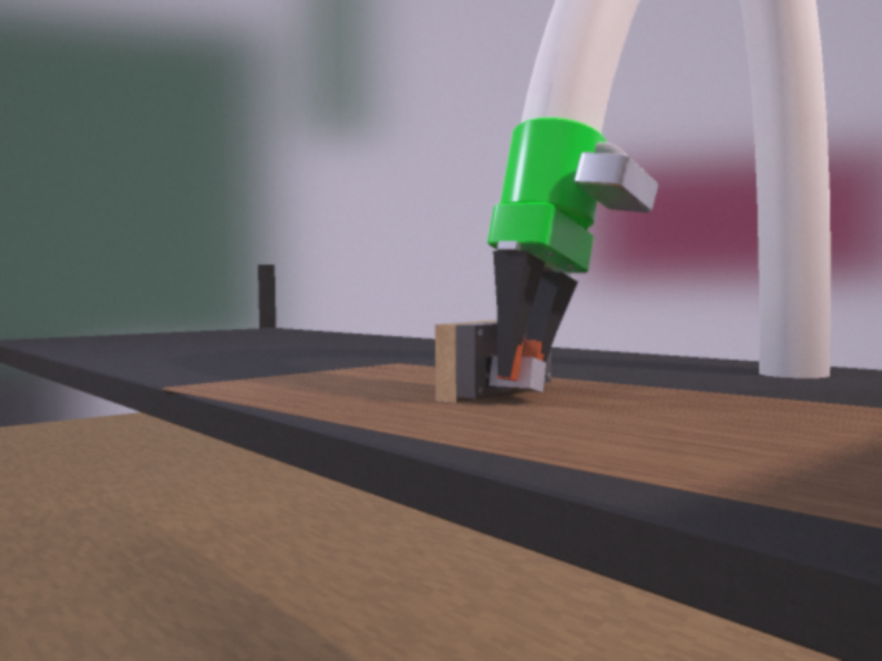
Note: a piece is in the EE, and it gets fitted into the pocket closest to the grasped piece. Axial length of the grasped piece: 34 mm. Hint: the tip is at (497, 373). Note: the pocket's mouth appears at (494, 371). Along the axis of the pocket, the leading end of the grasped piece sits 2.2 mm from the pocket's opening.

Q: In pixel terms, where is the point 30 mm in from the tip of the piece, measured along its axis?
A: (533, 374)
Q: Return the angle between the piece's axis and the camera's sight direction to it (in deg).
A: 61°
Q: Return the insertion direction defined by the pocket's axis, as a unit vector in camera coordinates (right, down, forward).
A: [-0.80, -0.02, 0.61]
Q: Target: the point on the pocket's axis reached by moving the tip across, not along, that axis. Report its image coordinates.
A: (496, 371)
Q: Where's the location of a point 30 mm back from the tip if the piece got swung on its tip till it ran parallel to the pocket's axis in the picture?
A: (531, 375)
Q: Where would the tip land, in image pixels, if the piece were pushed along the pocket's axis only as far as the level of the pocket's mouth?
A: (495, 372)
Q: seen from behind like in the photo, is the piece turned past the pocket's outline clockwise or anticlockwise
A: clockwise
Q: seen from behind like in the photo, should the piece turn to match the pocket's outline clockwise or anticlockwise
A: anticlockwise
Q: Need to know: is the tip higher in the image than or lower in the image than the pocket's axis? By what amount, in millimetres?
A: lower, 1.2 mm
